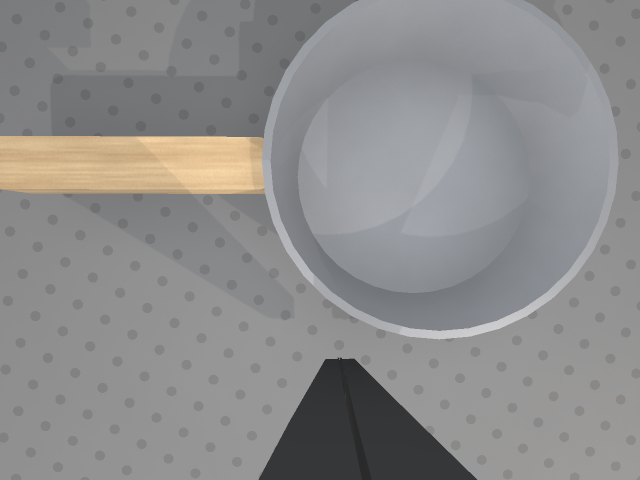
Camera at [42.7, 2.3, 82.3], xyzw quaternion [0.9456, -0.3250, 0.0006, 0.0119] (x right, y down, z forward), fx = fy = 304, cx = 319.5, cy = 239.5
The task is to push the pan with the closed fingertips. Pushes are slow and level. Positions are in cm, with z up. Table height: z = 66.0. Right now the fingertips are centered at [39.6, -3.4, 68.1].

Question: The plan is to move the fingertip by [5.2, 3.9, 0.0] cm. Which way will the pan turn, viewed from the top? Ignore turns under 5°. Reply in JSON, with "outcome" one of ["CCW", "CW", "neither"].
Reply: {"outcome": "neither"}
